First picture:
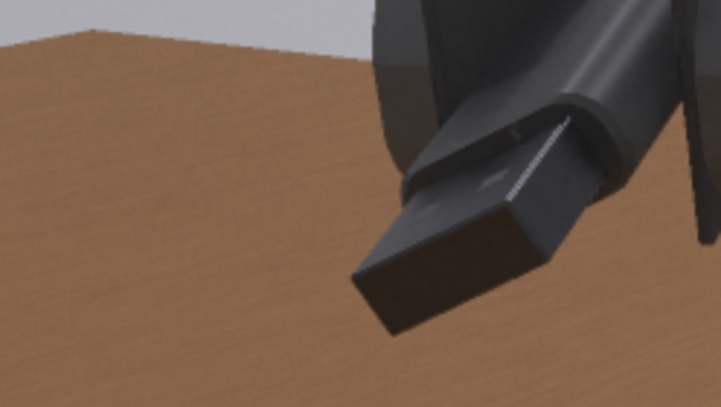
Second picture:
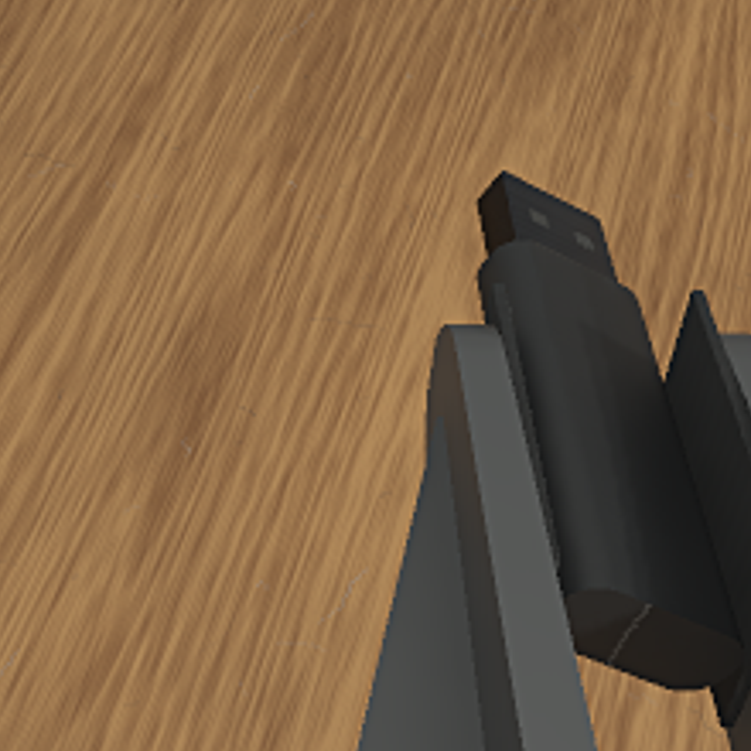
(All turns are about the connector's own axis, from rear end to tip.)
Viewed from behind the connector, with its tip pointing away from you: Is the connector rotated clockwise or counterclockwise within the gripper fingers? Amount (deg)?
Clockwise, 28°
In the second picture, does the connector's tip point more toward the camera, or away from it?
Away
